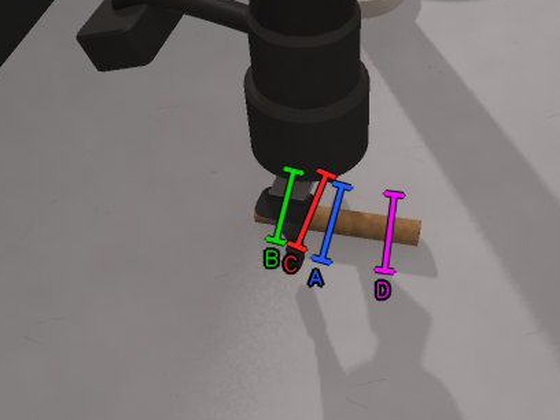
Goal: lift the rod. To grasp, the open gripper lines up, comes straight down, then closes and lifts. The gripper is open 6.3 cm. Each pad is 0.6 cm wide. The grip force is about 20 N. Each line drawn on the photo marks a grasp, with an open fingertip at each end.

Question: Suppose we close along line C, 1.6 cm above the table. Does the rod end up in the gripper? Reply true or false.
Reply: false
